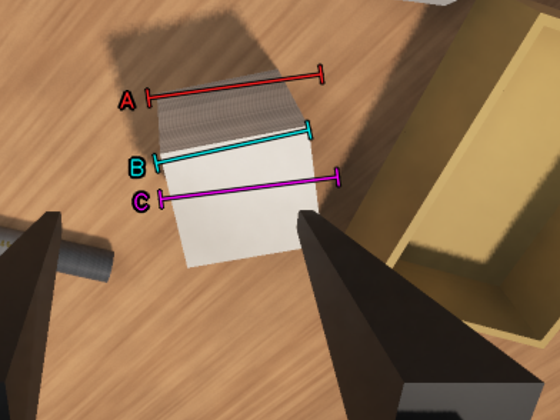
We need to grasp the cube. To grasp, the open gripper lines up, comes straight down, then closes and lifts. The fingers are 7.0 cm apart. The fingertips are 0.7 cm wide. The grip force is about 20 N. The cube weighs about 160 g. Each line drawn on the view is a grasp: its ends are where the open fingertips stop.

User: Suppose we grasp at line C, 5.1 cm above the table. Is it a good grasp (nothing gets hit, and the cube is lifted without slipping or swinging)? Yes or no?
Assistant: Yes
